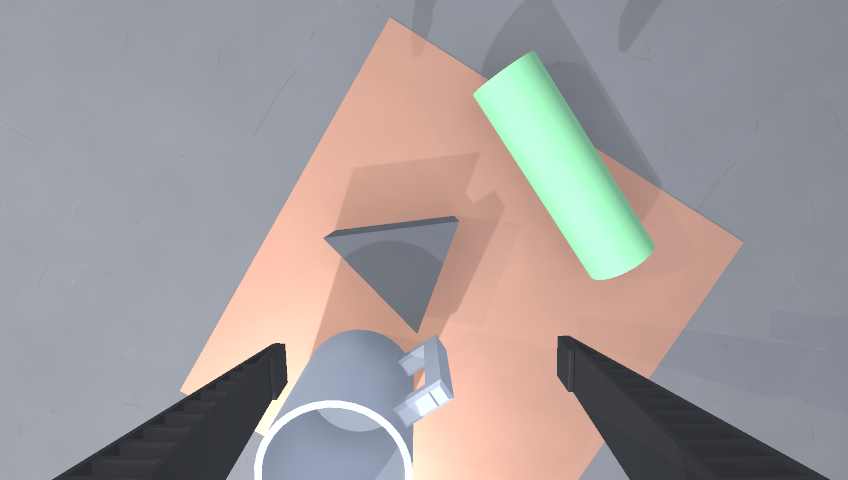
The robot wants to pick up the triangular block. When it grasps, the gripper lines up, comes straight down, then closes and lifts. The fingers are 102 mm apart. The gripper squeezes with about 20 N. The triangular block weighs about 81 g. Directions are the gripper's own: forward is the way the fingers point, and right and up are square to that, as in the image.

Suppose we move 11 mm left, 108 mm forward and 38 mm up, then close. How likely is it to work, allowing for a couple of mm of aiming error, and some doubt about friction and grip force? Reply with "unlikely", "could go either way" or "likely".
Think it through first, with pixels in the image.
Open fingertips: (314, 229) and (485, 225)
Their height above the table: 22 mm
Way in: clear.
The fingers overlap it by 15 mm from their tips.
Width at the pads: 76 mm
Once gripped, the pads press on it head-on.
Weight: about 81 g
Center of mass: (401, 259), 19 mm horizontally from the middle of where it's gripped
The pads can hold that.
Answer: likely

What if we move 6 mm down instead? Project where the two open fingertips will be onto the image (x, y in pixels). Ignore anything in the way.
(286, 376) and (555, 369)

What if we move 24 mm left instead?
(224, 364) and (494, 357)

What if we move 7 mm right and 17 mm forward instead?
(315, 345) and (560, 339)

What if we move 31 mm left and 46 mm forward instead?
(248, 326) and (463, 320)

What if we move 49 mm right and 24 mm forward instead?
(416, 337) and (652, 331)

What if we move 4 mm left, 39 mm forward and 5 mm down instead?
(301, 338) and (522, 333)

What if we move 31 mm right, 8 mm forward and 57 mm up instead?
(365, 208) and (634, 201)
